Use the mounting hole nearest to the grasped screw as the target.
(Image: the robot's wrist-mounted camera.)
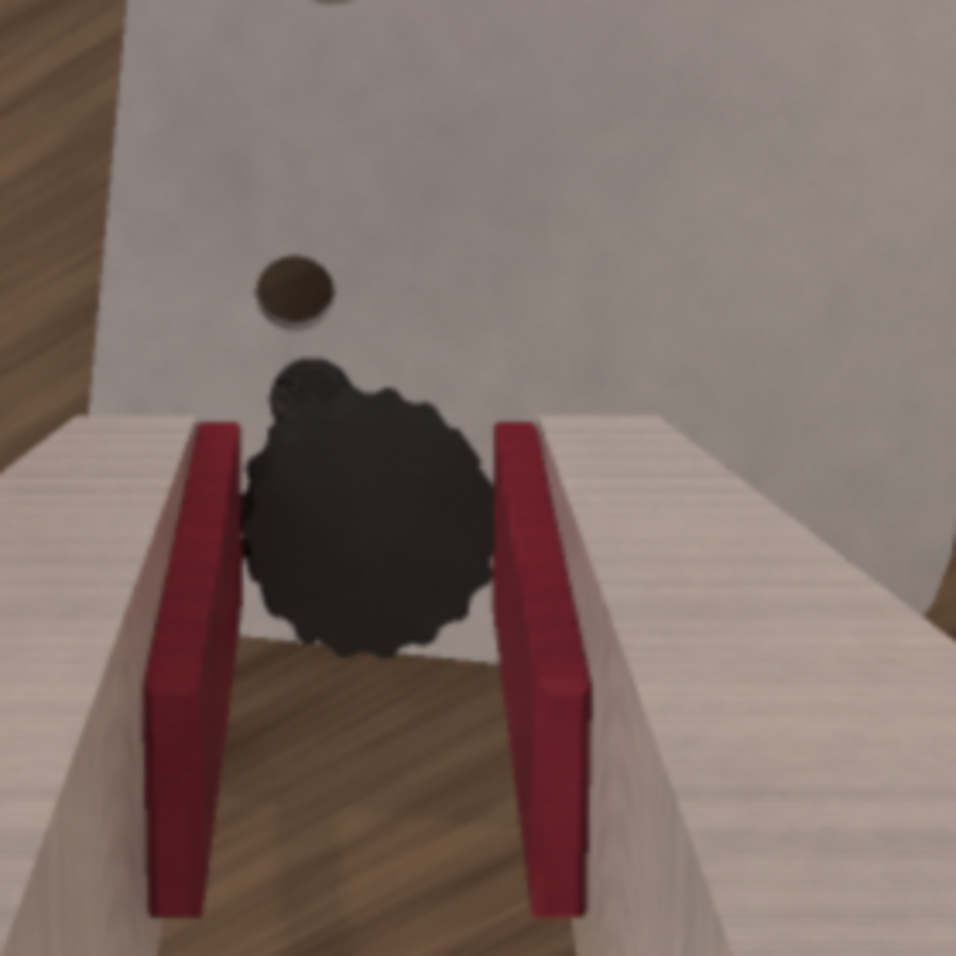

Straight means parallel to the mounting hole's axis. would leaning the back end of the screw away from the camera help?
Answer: yes
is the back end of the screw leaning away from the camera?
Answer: no
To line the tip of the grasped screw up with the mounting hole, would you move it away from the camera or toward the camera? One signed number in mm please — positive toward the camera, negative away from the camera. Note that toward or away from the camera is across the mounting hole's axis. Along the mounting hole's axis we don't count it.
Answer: -0.3
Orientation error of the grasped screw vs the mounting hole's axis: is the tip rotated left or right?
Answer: Left
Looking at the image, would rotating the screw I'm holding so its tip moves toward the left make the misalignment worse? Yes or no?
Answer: Yes
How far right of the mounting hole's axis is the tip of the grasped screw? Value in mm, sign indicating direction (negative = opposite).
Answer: 1.8
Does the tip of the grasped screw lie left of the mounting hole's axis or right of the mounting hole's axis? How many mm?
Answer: Right, 1.8 mm
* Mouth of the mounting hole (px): (295, 293)
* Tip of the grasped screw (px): (310, 397)
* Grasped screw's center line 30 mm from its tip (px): (366, 519)
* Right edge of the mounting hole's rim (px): (334, 296)
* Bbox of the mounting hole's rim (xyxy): [255, 255, 335, 330]
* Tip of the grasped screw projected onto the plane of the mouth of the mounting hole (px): (317, 291)
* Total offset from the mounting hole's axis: 1.8 mm
